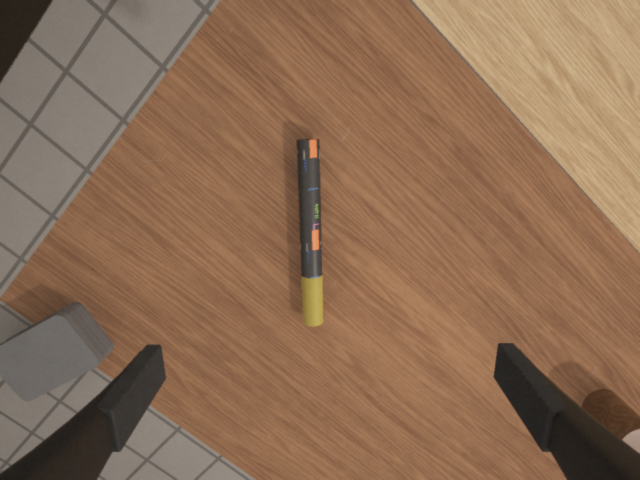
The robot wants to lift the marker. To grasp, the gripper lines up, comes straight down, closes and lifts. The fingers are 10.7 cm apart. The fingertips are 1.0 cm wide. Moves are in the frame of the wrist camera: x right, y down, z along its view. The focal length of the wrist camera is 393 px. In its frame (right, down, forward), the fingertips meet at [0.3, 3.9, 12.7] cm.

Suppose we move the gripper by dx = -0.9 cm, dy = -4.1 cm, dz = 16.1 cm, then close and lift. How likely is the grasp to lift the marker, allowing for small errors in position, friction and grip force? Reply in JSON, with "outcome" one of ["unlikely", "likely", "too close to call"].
{"outcome": "too close to call"}

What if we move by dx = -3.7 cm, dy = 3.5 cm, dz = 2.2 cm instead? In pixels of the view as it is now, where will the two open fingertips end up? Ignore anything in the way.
[90, 434] and [370, 434]
